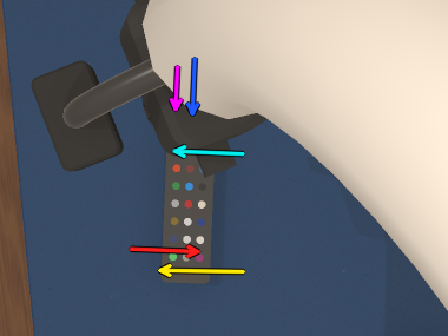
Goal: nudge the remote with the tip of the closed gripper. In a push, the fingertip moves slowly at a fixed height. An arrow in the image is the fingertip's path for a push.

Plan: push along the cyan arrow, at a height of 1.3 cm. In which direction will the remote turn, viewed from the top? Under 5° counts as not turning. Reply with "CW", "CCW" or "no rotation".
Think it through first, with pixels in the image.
The push goes from (242, 153) to (175, 151).
In the image, it goes mostly left.
The center of mass is at (189, 190).
The push's line passes above the center of mass.
Pushing left, above the center of mass, turns it counterclockwise.
Answer: CCW
